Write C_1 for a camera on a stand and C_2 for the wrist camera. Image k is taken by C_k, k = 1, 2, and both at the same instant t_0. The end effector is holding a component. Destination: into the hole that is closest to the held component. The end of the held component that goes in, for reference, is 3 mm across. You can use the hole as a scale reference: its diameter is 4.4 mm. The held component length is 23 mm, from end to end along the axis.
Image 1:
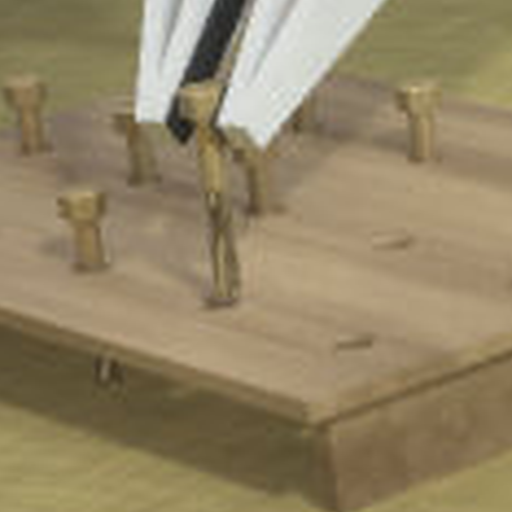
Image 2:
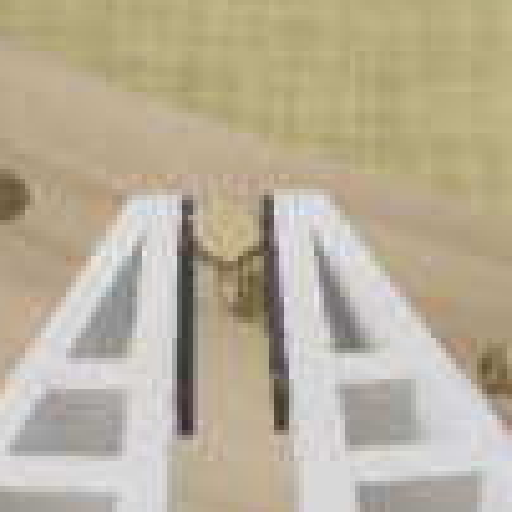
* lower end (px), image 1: (228,290)
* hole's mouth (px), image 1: (216,302)
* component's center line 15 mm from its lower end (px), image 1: (211,156)
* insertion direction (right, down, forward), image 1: [0.10, 0.93, 0.35]
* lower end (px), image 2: (229,288)
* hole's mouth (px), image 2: (249,292)
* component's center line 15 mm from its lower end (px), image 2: (228,252)
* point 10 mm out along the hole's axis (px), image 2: (252,268)
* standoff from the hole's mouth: 1 mm
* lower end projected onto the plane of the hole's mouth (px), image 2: (229,292)
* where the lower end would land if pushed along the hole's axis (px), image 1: (230,303)

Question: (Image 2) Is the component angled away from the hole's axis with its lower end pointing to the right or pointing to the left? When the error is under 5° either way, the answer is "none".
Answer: none

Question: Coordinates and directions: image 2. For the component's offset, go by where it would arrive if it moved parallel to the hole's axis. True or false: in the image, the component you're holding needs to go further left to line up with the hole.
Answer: False

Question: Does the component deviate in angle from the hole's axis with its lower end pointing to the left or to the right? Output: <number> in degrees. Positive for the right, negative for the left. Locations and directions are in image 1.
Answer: -1

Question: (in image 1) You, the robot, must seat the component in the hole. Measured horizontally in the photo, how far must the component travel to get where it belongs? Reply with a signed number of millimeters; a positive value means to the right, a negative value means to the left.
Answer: -1 mm

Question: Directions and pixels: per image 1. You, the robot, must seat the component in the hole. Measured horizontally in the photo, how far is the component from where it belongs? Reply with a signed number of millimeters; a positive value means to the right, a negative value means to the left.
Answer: +1 mm

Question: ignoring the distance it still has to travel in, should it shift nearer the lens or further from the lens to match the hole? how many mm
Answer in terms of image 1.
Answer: further from the lens, 1 mm

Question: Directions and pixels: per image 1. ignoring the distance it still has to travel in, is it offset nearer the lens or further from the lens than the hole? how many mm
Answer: nearer the lens, 1 mm
